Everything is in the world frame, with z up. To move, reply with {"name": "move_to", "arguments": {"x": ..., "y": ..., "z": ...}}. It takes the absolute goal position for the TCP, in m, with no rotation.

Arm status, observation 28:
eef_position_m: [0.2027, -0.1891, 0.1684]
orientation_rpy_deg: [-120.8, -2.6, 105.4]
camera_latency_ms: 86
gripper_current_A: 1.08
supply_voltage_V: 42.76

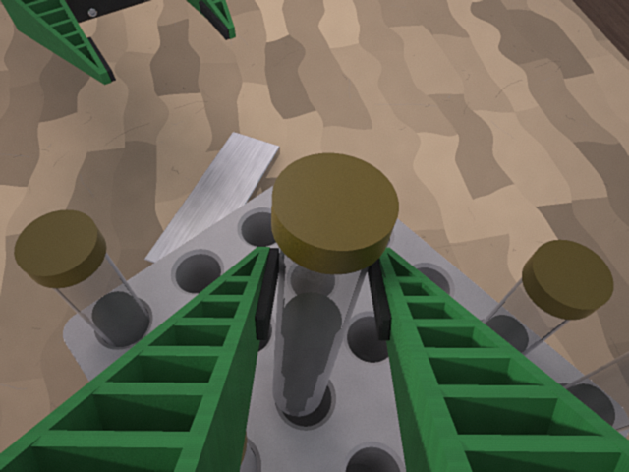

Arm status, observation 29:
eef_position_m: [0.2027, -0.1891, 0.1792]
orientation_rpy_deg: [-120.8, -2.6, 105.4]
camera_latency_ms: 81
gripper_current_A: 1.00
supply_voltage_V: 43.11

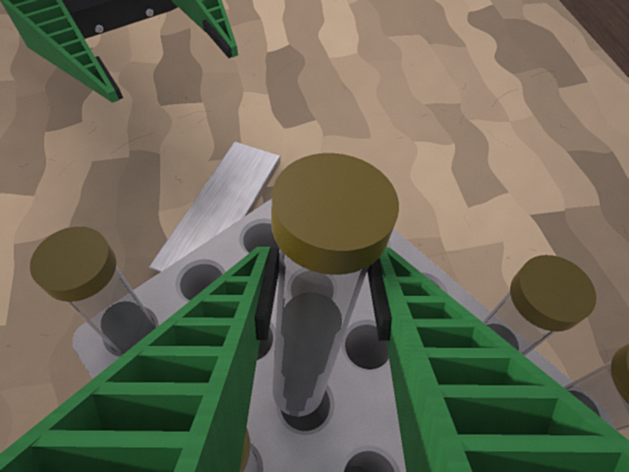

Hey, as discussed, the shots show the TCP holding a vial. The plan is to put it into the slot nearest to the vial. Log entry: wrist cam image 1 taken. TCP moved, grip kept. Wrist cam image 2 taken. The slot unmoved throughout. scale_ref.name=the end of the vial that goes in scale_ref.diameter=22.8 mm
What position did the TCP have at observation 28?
[0.2027, -0.1891, 0.1684]
